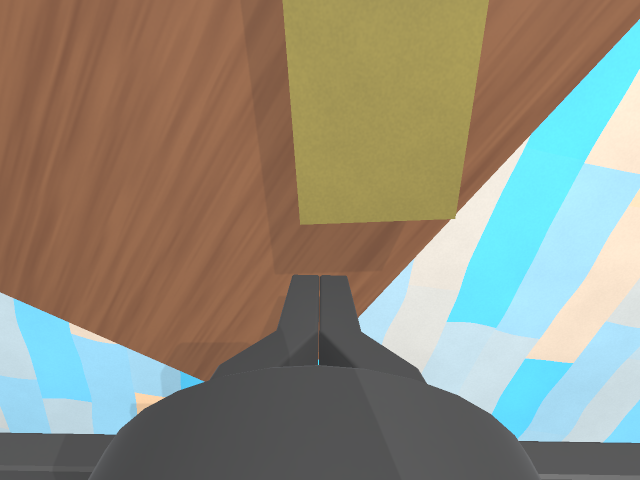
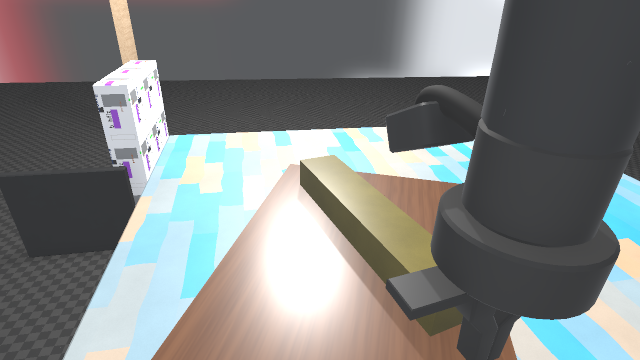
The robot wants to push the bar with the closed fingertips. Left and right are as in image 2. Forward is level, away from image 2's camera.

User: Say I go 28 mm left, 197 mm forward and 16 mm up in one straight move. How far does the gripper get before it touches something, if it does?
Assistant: About 24 mm
